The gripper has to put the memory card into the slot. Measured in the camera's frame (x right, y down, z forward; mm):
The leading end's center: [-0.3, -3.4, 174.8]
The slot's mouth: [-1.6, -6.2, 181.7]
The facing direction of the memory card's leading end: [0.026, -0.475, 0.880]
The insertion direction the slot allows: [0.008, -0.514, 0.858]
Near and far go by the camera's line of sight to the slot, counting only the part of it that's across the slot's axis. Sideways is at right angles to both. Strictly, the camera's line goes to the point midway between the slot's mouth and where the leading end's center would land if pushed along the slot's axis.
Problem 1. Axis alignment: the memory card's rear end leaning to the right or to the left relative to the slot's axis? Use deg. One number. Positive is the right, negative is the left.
-1
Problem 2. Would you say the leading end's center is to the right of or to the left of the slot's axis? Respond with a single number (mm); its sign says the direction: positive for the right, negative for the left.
1.3
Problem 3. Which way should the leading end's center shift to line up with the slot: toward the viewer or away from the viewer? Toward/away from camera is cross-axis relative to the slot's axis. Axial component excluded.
away
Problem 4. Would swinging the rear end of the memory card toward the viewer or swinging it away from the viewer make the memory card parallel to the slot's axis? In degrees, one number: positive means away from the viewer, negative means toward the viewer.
3
